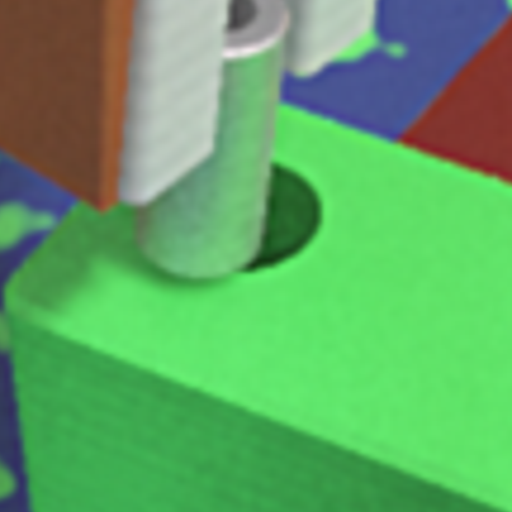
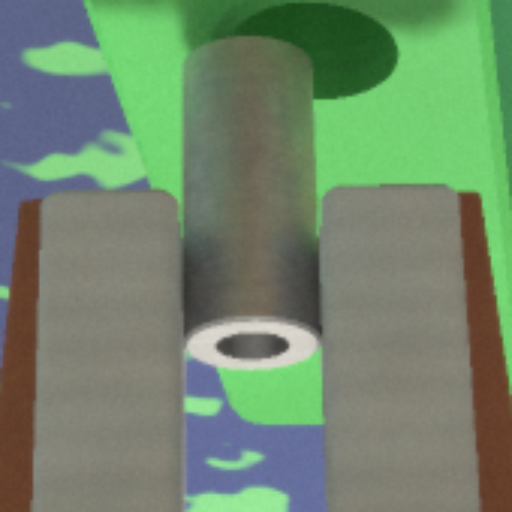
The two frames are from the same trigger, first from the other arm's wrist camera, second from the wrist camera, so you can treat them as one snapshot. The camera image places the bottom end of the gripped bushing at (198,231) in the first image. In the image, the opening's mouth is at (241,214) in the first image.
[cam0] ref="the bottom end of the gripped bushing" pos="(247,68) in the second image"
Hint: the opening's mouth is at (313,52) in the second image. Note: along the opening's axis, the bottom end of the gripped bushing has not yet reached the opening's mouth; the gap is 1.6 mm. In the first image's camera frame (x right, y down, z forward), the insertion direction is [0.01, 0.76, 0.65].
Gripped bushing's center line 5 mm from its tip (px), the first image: (204,173)
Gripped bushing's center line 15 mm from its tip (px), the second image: (251,291)
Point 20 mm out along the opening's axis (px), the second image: (295,336)
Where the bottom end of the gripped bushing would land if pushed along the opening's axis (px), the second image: (248,47)
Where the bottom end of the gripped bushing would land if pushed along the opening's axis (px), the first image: (199,249)
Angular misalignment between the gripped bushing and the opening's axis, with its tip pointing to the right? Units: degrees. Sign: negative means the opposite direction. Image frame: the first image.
-8
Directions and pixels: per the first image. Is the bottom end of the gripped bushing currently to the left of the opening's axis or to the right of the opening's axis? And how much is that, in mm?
Left, 2.8 mm
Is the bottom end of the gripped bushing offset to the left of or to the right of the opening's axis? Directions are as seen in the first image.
Left
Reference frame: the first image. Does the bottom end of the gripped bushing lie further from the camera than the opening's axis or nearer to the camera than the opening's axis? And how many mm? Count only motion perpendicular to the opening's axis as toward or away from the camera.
Nearer, 2.9 mm
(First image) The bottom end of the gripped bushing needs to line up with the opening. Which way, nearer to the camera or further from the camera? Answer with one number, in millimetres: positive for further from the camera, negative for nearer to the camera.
+2.9
